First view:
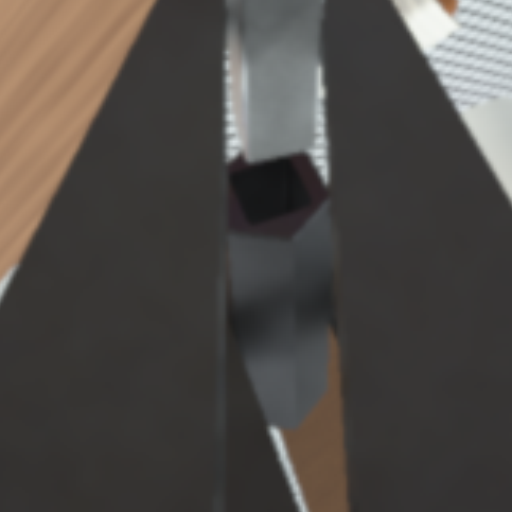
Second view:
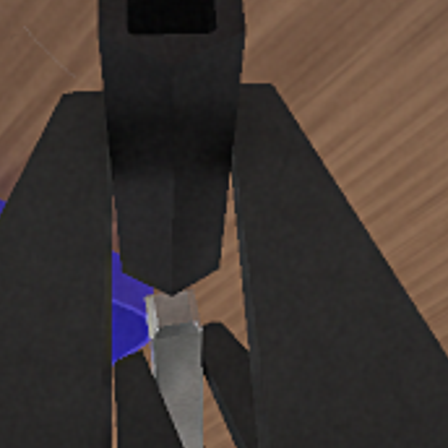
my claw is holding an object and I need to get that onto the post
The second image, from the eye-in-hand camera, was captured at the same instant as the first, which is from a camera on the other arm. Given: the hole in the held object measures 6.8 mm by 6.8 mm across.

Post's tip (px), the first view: (273, 131)
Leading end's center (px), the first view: (269, 189)
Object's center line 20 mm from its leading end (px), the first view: (273, 296)
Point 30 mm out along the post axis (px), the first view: (274, 276)
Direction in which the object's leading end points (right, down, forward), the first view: [-0.01, -0.74, -0.68]
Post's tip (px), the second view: (172, 309)
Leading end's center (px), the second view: (169, 246)
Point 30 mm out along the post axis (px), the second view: (163, 153)
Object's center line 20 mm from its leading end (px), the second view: (170, 149)
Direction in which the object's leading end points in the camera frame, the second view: [-0.01, 0.58, 0.81]
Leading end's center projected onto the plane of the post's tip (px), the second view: (173, 301)
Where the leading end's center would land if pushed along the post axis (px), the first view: (268, 122)

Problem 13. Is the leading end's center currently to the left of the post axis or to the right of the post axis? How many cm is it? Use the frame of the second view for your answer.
0.0 cm

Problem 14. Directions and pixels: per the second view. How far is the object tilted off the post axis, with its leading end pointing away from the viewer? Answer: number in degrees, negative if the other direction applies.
7

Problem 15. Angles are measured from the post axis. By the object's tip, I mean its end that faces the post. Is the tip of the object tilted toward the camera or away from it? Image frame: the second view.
away

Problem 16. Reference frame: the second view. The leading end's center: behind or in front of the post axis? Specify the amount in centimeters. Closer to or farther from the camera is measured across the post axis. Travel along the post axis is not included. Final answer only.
0.1 cm behind

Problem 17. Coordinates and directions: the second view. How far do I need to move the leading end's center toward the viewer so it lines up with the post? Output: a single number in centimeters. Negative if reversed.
0.1

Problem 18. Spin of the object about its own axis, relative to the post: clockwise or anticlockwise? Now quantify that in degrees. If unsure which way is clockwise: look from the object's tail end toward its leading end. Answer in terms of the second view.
7° clockwise

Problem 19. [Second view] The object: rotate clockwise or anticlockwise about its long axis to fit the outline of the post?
Anticlockwise

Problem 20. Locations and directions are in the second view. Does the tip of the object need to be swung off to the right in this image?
Yes.

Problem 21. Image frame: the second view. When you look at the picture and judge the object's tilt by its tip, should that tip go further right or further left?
The tip should go further right.

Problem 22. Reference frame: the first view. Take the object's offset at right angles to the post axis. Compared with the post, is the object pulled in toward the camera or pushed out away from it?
Pushed out
